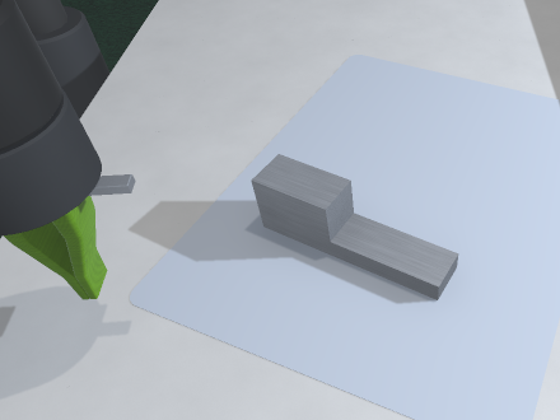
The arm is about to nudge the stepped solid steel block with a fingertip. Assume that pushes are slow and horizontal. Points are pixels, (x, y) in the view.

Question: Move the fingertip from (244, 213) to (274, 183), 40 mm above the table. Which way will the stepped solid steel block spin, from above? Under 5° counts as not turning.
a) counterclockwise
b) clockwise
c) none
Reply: b
